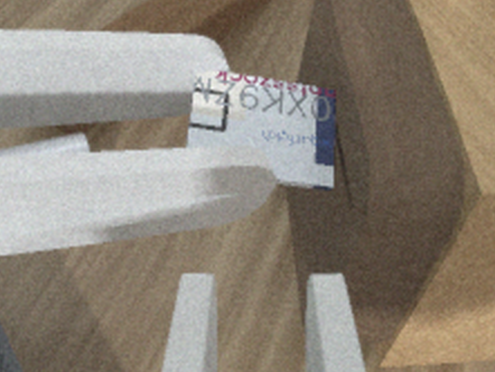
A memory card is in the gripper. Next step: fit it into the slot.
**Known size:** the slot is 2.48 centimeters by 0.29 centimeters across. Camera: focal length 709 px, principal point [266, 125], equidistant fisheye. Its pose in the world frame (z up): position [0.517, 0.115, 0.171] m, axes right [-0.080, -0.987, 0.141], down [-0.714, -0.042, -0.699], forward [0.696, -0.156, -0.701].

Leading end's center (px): [333, 139]
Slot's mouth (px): [343, 166]
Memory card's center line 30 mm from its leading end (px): [199, 118]
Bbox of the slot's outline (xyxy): [334, 122, 353, 215]
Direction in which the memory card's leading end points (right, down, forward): [0.98, 0.15, 0.16]
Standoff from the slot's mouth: 2.2 mm
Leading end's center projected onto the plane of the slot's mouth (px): [343, 139]
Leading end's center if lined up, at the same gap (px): [333, 166]
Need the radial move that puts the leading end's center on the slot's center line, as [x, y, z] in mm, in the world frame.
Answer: [-4.8, 0.0, -3.6]
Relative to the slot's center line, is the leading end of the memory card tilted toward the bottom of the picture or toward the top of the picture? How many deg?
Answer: Down, 6°
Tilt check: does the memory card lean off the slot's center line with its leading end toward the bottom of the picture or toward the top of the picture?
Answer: Down
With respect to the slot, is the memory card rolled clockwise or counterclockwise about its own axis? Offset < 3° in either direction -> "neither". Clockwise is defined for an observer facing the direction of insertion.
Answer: Clockwise
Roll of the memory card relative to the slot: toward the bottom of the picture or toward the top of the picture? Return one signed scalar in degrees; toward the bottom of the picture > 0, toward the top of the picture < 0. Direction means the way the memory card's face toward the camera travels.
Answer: 17
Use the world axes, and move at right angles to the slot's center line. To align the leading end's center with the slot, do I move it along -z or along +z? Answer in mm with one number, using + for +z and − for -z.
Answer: -3.6
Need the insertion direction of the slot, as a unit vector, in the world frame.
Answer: [0.00, -1.00, 0.00]
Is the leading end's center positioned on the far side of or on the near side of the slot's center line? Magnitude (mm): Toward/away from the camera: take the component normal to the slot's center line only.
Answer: Far side, 0.7 mm
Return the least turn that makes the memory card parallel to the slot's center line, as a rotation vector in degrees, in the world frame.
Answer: [-4, 0, 4]
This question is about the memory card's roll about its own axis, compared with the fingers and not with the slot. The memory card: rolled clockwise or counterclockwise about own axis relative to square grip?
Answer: Clockwise
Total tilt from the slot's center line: 6°
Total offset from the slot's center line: 6.0 mm
